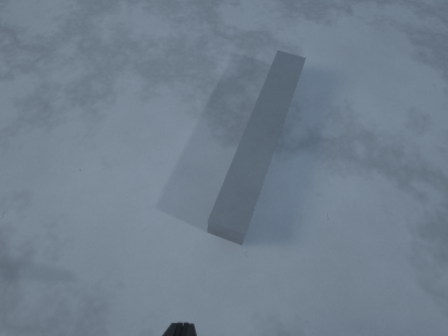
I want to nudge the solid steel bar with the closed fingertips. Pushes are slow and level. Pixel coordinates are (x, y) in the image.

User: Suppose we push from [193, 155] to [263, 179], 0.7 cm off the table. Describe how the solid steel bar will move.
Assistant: It slides, and turns counterclockwise by about 20° (seen from above).
